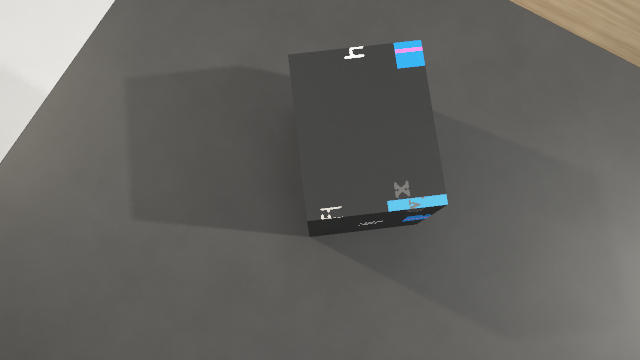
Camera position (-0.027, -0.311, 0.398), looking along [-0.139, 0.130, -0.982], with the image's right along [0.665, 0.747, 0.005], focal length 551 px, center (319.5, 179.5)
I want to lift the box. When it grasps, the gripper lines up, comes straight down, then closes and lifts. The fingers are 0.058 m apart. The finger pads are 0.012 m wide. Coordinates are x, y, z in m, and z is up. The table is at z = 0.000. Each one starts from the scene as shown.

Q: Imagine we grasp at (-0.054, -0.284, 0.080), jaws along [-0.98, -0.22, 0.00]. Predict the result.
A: It slips out as the fingers close.

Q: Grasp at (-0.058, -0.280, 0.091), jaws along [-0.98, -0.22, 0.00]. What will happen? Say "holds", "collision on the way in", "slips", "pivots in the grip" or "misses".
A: slips
